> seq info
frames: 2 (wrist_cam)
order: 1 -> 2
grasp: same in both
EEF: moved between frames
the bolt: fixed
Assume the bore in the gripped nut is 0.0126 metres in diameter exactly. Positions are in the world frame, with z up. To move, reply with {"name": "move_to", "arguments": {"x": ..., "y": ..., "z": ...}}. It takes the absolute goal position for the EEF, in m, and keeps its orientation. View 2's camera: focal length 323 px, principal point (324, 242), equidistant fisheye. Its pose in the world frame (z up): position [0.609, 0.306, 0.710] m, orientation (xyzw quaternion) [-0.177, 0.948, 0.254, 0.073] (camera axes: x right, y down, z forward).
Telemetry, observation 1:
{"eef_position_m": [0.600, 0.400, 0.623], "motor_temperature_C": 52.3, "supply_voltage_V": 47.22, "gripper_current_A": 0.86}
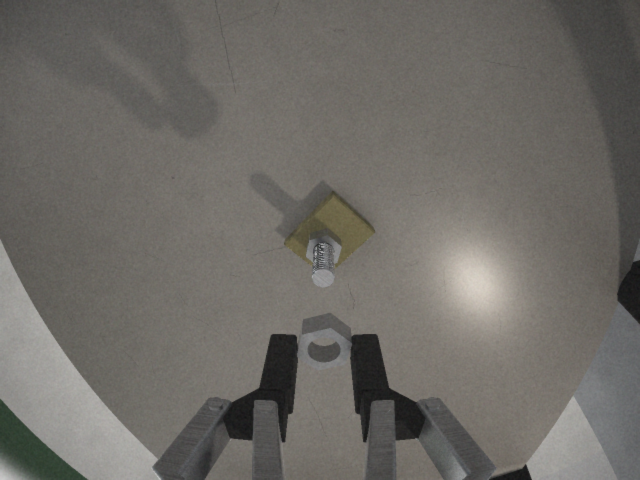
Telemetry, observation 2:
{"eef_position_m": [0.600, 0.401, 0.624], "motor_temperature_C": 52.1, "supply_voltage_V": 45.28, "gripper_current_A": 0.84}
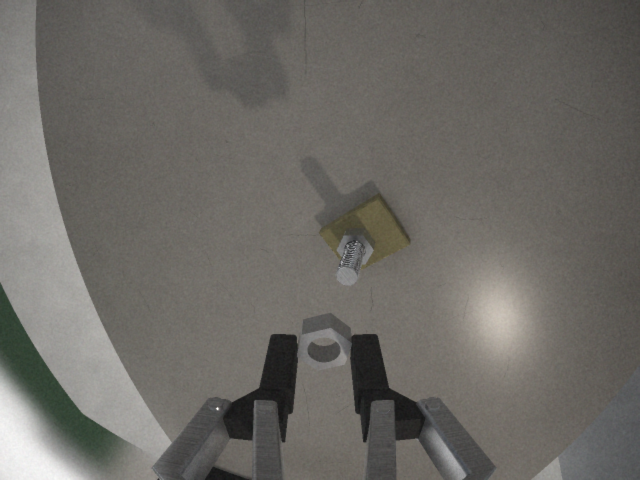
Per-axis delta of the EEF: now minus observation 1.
[0.000, 0.001, 0.001]
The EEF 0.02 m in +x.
{"name": "move_to", "arguments": {"x": 0.620, "y": 0.401, "z": 0.624}}
